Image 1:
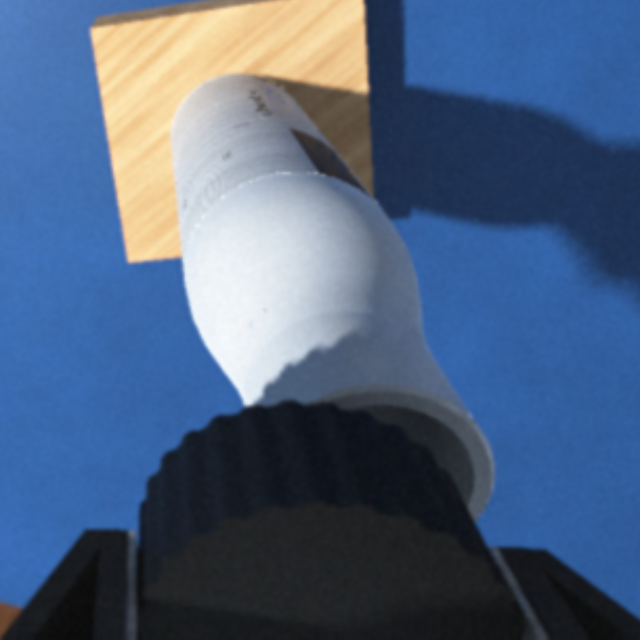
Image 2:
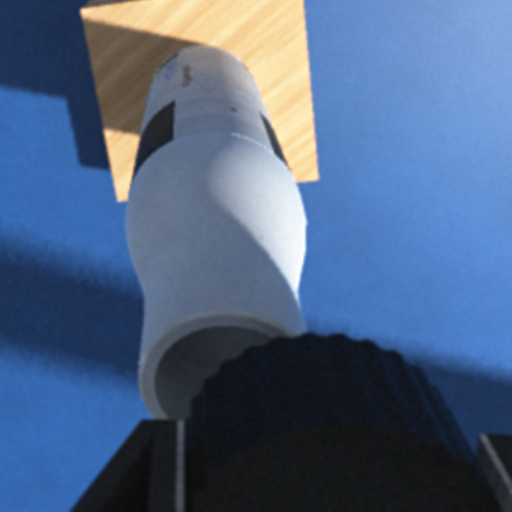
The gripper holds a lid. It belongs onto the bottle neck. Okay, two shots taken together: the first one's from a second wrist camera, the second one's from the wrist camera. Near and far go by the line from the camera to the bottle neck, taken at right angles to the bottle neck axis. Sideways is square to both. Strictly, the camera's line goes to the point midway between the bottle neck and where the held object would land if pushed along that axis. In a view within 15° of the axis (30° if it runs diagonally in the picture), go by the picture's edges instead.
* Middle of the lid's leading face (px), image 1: (297, 532)
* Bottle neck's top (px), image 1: (376, 482)
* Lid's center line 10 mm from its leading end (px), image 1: (317, 623)
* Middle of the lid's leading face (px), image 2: (314, 440)
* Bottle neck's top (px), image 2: (228, 387)
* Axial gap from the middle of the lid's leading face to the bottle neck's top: 8 mm
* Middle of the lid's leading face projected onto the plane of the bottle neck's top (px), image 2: (303, 391)
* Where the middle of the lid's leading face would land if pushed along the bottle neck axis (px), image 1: (283, 476)

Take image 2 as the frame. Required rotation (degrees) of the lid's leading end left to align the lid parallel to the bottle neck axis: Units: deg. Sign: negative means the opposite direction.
-1
